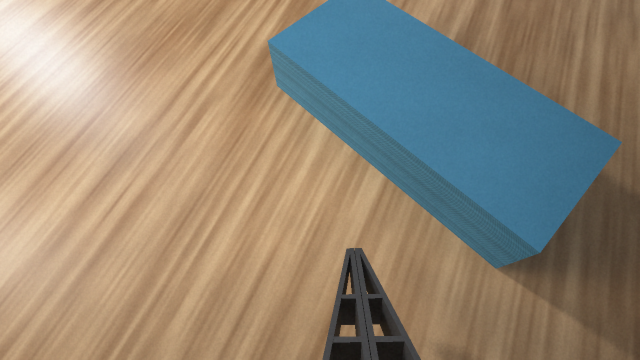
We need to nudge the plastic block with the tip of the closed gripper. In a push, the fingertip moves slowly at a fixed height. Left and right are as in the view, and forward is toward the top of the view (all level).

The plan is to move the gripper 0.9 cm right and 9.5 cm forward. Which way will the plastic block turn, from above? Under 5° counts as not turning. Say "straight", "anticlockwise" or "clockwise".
clockwise

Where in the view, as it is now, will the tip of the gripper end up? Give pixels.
(363, 64)

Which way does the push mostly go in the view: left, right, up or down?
up

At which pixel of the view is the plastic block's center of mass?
(417, 108)

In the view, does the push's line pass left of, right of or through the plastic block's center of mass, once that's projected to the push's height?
Left of it
